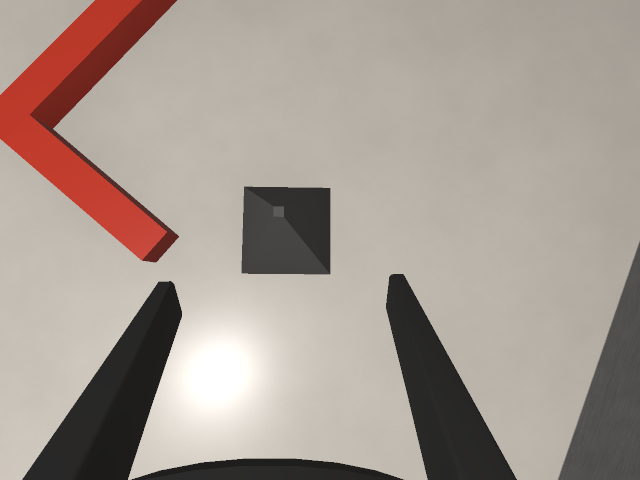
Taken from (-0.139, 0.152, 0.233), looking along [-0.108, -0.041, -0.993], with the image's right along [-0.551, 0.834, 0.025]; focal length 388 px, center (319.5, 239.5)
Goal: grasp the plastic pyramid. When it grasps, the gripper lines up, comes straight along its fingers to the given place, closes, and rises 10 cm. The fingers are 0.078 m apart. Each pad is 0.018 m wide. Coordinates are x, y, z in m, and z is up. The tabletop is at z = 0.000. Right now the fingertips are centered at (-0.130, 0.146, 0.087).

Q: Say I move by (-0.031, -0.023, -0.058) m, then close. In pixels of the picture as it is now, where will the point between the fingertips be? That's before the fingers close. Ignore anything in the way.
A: (288, 219)

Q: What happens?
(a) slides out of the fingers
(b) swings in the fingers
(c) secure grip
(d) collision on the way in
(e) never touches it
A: c
